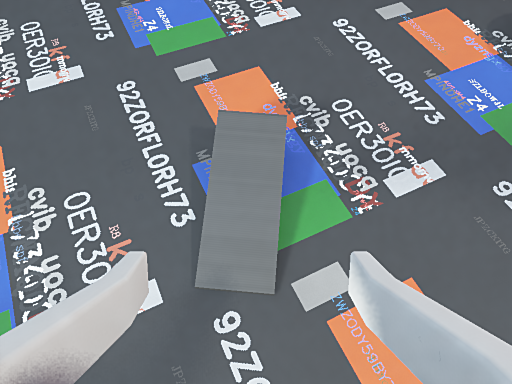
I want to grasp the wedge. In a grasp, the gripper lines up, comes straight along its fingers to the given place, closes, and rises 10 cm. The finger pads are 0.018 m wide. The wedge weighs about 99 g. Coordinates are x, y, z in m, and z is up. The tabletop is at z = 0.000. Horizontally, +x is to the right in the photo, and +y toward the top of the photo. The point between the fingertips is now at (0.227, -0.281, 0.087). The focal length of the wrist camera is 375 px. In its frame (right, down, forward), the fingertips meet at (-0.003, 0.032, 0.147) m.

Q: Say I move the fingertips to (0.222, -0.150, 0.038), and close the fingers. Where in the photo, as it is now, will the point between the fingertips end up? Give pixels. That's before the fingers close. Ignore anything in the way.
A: (243, 115)

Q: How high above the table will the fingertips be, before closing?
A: 0.038 m

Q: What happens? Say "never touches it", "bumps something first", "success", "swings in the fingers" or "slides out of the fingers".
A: slides out of the fingers

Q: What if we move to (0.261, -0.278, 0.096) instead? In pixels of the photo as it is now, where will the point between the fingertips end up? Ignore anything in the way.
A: (339, 257)

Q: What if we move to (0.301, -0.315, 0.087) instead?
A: (462, 371)

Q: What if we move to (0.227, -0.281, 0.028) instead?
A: (249, 312)

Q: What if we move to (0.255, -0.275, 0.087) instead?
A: (319, 258)
